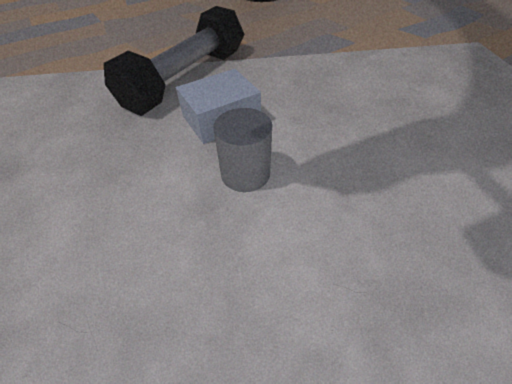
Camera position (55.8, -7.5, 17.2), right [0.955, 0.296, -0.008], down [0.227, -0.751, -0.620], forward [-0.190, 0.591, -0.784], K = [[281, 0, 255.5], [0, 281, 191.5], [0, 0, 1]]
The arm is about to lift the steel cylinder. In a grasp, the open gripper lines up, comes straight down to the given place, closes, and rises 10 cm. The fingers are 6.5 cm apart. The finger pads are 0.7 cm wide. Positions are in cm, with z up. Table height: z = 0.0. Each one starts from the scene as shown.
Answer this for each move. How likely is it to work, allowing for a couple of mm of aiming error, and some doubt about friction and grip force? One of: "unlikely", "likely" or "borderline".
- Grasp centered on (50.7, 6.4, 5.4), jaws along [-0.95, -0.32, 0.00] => unlikely
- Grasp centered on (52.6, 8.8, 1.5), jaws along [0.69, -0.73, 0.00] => unlikely
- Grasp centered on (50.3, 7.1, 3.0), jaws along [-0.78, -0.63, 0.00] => likely
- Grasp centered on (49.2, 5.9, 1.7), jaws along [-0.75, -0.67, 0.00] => unlikely
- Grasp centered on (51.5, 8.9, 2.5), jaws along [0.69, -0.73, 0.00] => unlikely
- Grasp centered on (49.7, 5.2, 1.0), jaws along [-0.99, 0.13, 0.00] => borderline
